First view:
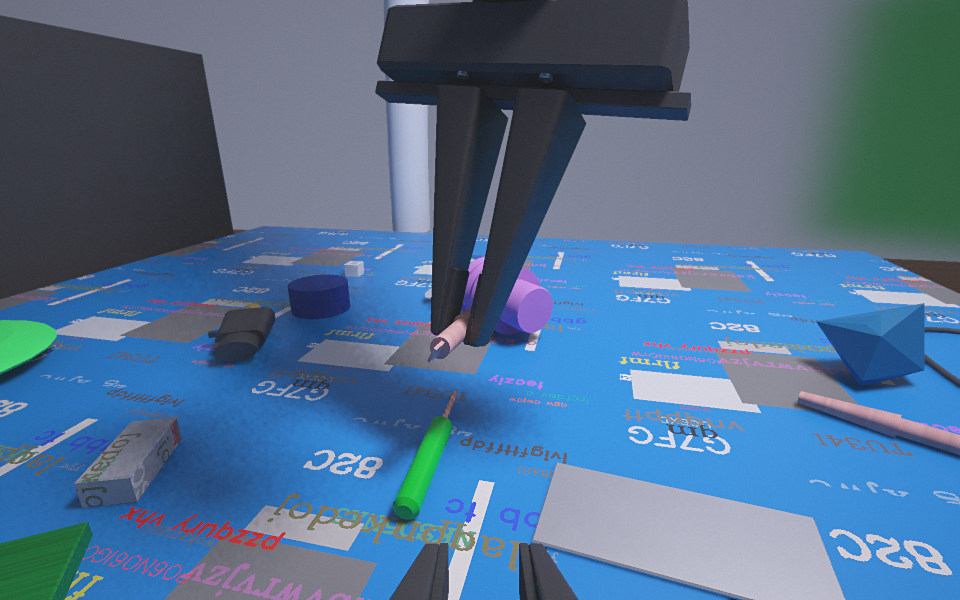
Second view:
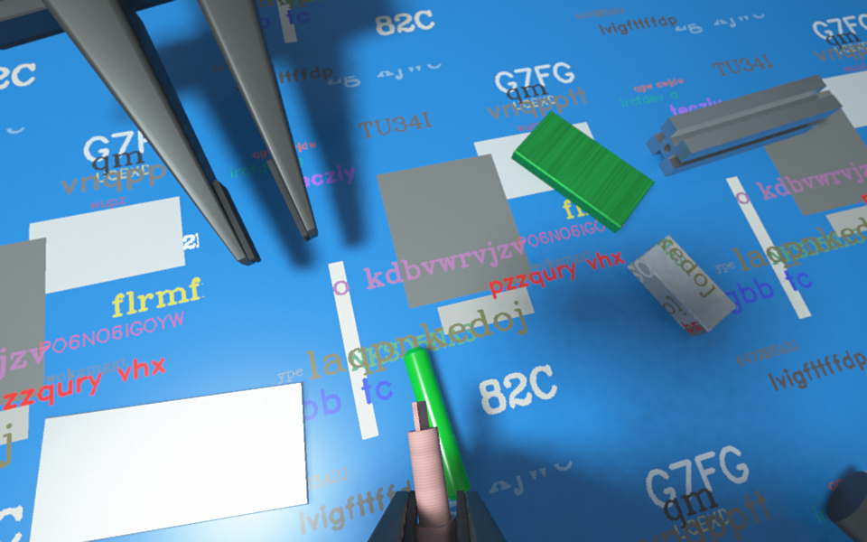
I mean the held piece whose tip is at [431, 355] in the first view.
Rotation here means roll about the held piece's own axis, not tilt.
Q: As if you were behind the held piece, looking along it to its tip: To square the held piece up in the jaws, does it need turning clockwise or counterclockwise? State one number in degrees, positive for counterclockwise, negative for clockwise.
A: -22.0
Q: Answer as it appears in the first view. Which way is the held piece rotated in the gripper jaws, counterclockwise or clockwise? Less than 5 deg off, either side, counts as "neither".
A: Clockwise
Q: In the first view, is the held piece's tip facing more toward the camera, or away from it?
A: Toward
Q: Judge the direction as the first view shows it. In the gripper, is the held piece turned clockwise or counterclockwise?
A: Clockwise
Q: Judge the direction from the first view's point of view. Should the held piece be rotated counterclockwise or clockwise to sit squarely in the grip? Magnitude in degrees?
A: 22.0 deg counterclockwise
